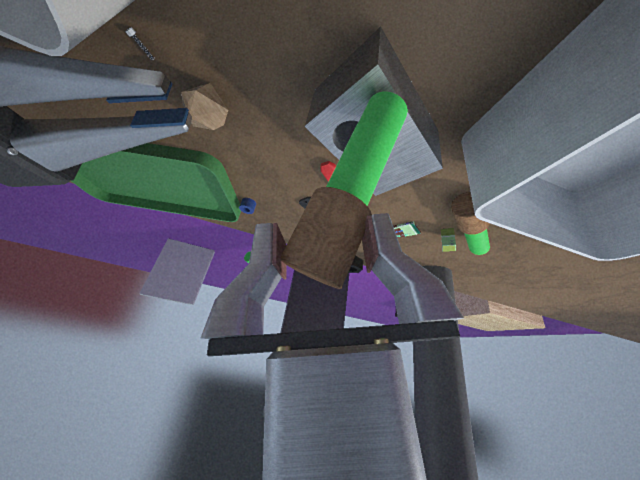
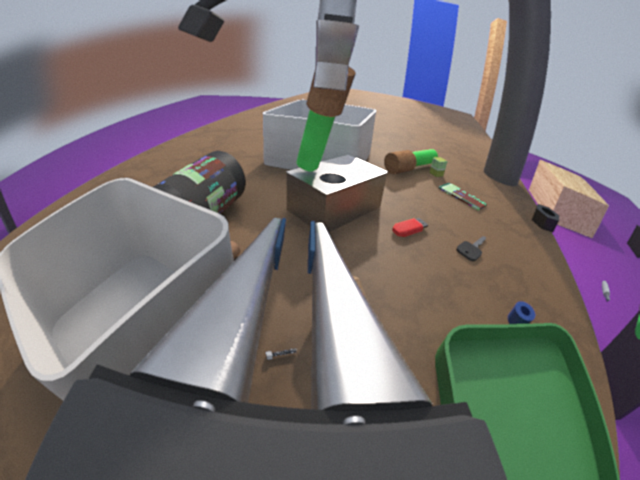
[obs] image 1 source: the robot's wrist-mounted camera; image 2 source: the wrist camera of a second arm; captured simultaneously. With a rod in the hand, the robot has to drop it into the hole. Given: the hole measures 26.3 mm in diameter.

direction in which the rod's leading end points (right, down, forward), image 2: [-0.24, 0.58, 0.78]
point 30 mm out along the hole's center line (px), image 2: (335, 148)
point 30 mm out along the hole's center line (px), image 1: (347, 170)
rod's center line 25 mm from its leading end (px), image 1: (370, 144)
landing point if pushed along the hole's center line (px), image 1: (387, 104)
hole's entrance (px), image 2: (333, 178)
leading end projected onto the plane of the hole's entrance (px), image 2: (307, 169)
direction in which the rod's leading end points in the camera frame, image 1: [0.42, -0.88, 0.24]
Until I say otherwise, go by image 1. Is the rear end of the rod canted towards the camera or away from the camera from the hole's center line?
away
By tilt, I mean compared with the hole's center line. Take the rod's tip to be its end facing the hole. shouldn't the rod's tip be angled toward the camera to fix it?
no
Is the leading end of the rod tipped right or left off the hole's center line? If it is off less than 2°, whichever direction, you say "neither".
right
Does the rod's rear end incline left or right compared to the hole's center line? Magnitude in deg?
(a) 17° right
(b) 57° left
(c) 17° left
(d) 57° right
c
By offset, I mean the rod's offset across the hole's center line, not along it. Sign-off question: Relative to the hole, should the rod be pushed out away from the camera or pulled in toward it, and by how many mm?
Out away from the camera, 23.4 mm
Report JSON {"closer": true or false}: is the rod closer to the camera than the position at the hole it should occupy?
{"closer": true}
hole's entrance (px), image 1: (351, 138)
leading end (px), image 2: (307, 163)
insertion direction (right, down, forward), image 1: [0.15, -0.88, 0.45]
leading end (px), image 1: (386, 110)
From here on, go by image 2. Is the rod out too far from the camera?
Yes
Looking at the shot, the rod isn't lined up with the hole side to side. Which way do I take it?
Right
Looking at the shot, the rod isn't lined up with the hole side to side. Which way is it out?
Left
